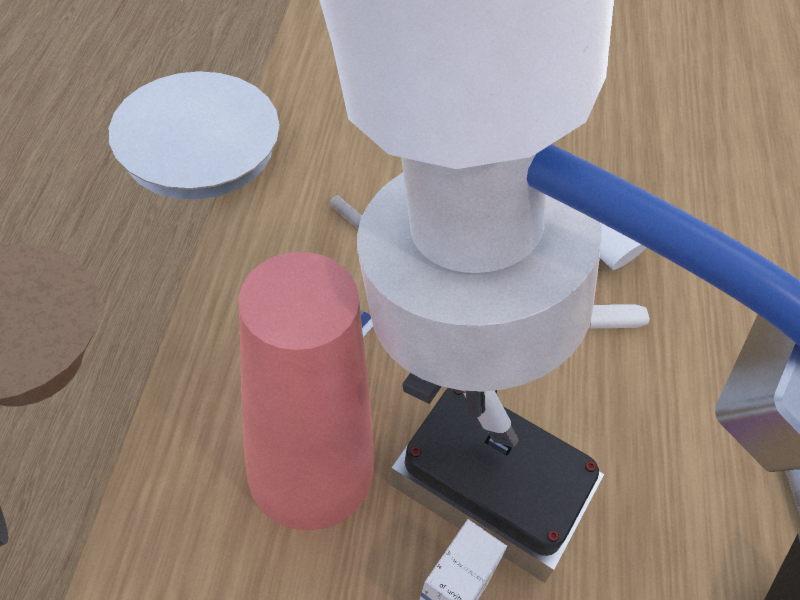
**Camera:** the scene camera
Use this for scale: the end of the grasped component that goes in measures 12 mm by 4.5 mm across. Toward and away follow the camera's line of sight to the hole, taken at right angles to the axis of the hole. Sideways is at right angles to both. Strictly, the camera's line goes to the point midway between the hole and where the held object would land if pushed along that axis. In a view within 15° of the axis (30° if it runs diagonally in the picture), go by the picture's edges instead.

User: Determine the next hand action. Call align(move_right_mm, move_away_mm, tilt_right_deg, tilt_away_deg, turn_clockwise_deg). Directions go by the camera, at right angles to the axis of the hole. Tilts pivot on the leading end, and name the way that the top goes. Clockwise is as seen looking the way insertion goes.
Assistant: align(-2.9, 2.8, 33, -4, 0)
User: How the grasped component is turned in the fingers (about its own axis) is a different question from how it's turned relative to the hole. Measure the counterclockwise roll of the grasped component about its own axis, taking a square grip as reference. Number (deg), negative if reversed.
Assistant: -0.1
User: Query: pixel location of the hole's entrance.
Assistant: [498, 445]
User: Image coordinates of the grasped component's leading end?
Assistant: [506, 441]
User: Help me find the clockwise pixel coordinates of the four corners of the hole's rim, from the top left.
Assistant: [489, 434], [512, 447], [507, 456], [483, 442]
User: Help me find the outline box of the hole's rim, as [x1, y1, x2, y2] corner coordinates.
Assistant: [483, 434, 512, 456]
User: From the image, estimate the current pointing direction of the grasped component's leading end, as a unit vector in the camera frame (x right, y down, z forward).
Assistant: [0.42, 0.72, 0.55]
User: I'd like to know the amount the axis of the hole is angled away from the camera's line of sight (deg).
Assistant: 27.1
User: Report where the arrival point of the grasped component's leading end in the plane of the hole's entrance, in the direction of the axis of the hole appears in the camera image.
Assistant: [502, 452]
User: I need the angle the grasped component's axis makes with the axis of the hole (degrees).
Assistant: 33.0
